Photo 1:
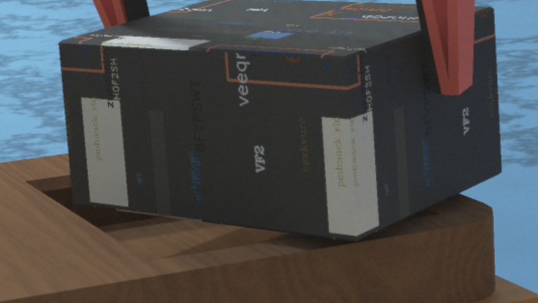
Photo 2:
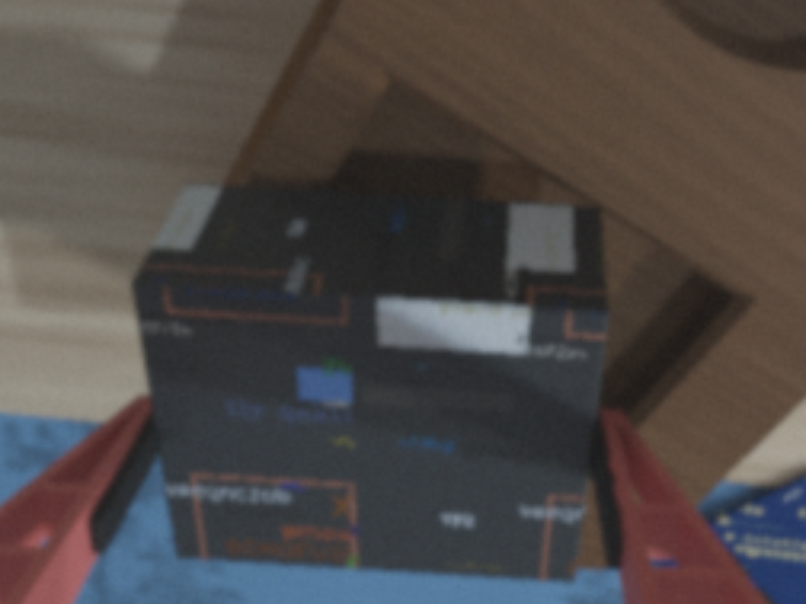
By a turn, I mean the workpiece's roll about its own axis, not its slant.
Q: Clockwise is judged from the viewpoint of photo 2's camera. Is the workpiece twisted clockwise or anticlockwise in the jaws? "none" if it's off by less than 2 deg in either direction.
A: none
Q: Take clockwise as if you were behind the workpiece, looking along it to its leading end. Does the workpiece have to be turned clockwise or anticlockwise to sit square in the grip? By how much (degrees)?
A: 0 deg
